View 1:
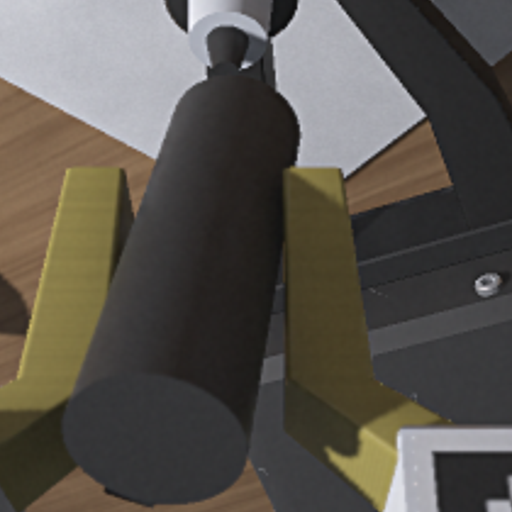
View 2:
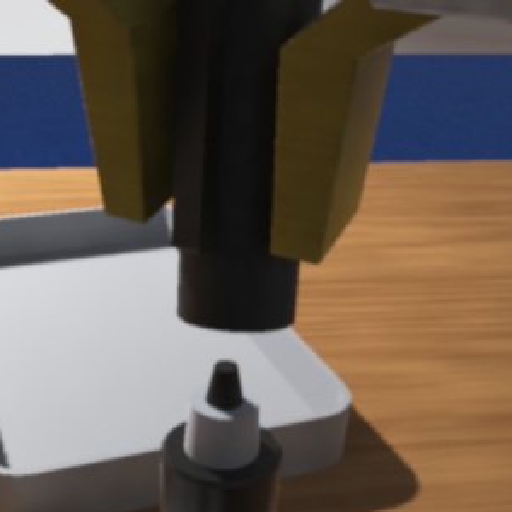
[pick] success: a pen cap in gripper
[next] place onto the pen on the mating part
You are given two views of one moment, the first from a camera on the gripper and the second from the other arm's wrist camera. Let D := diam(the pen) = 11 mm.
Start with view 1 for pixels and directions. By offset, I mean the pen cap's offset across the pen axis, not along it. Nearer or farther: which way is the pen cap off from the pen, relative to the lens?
Farther
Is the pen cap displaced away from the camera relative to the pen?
Yes
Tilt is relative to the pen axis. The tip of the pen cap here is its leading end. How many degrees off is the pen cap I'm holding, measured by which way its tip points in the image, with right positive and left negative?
6°
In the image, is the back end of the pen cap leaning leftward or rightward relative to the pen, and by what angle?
Leftward, 6°
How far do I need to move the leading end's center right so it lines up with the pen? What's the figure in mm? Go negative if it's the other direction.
-1.7
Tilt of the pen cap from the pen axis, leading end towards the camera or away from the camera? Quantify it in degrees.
away, 13 degrees
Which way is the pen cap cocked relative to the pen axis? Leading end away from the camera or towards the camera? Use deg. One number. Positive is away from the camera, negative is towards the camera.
13
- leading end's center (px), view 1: (236, 130)
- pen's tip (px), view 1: (225, 71)
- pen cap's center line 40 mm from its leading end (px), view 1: (171, 378)
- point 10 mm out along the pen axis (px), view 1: (221, 130)
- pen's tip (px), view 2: (226, 365)
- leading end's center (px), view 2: (235, 318)
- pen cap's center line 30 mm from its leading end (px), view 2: (251, 69)
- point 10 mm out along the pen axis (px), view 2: (229, 300)
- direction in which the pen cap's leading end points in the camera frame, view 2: [-0.04, 0.94, 0.34]
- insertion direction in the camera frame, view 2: [-0.02, 0.83, 0.56]
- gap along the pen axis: 8.4 mm
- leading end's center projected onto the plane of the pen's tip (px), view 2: (232, 374)
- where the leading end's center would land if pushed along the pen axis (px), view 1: (239, 80)
